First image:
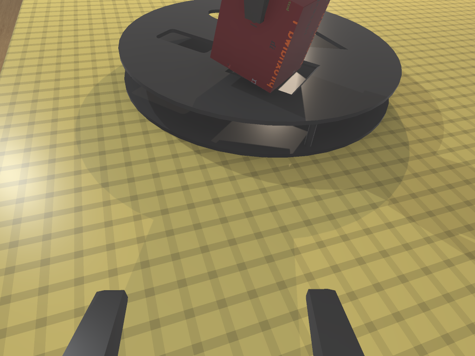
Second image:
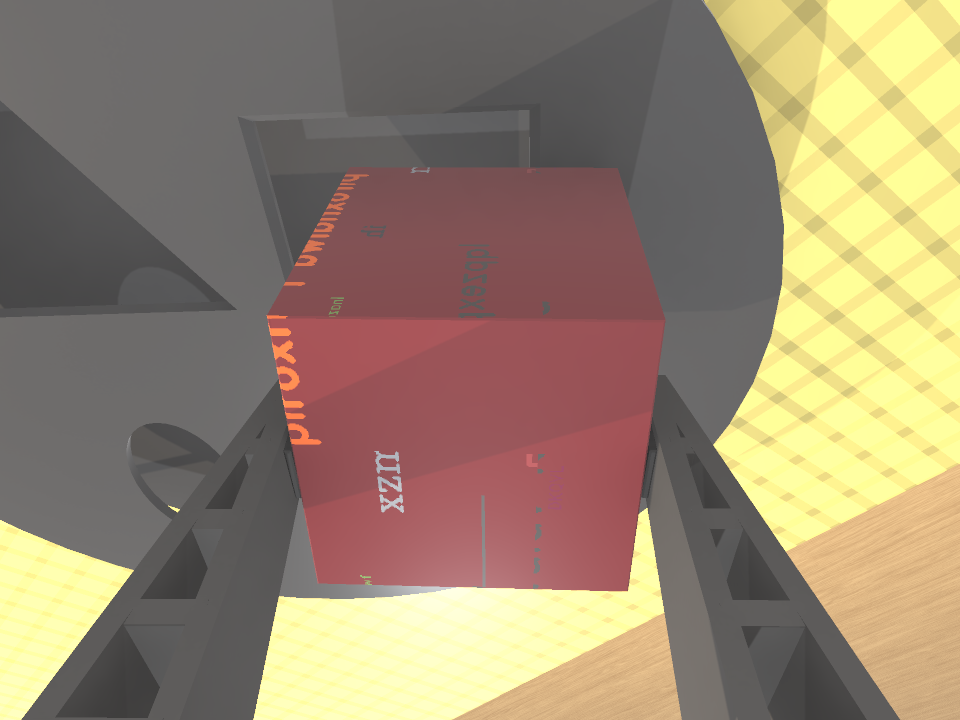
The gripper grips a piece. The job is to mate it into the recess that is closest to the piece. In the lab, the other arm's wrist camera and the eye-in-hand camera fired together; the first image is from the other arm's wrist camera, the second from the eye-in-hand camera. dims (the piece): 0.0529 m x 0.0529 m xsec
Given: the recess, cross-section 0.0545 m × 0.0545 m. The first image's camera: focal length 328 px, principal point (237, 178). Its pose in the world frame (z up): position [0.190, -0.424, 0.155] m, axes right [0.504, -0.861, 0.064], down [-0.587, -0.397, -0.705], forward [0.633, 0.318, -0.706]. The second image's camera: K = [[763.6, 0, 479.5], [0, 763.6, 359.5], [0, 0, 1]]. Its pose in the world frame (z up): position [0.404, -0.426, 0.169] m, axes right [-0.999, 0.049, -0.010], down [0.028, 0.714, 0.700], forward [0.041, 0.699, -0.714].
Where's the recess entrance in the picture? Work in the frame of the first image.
(274, 68)
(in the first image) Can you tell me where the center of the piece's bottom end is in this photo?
(257, 63)
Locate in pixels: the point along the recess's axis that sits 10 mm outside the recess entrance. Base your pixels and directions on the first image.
(276, 56)
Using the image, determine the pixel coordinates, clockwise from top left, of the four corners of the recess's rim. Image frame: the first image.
(228, 71), (260, 48), (317, 65), (291, 92)
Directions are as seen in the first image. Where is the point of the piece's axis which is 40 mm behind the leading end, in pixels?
(274, 11)
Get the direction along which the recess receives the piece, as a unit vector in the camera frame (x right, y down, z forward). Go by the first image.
[-0.06, 0.71, 0.71]
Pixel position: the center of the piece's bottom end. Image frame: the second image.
(483, 286)
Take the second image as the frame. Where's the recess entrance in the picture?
(405, 236)
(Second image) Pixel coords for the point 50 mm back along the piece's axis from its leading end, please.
(471, 430)
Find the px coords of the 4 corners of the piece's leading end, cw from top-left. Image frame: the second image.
(349, 166), (617, 167), (598, 387), (373, 384)
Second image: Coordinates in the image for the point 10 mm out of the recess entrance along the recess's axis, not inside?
(401, 264)
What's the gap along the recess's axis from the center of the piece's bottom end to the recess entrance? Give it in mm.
9 mm
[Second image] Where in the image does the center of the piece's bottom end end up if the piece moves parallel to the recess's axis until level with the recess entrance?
(484, 262)
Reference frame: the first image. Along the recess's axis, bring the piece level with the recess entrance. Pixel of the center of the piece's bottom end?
(256, 73)
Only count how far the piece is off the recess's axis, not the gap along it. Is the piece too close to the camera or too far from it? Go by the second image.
Too far
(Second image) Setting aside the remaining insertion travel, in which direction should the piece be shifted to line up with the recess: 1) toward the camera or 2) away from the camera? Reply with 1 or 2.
1
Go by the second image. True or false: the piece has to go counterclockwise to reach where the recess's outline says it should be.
True.
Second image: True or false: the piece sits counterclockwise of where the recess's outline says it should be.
False.
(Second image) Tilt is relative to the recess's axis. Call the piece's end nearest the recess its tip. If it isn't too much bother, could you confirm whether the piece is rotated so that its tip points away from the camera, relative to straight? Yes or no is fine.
Yes
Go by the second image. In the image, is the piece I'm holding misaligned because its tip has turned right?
Yes
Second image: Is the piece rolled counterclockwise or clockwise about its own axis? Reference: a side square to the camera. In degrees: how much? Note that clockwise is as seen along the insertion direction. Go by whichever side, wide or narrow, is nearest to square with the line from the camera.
counterclockwise, 5 degrees
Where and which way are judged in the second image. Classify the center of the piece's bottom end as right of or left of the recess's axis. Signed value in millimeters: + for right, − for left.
18
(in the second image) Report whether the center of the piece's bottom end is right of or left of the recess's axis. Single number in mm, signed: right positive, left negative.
18
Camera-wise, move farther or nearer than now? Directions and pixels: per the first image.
Farther
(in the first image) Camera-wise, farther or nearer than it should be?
Nearer
